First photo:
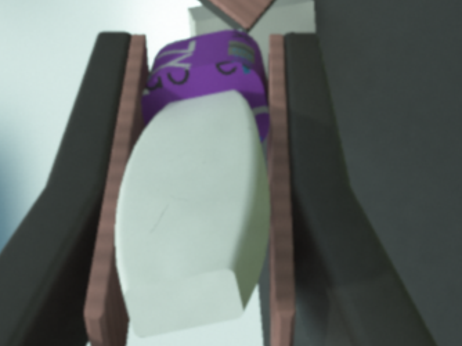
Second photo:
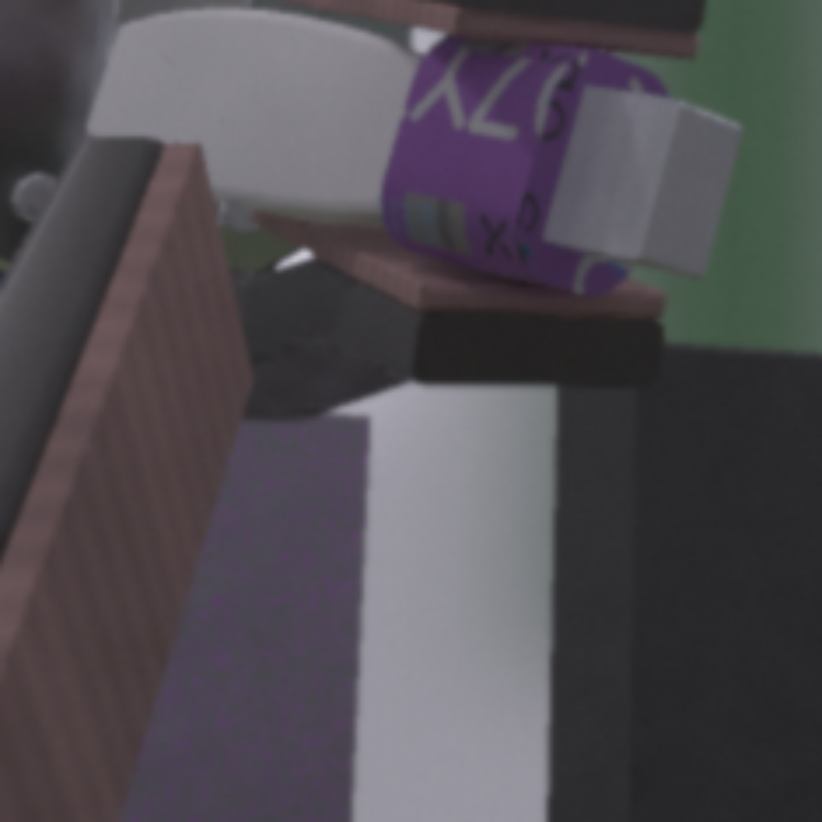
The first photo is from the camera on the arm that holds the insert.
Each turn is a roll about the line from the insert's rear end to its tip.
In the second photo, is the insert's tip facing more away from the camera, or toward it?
toward
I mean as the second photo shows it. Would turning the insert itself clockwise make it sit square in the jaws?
no
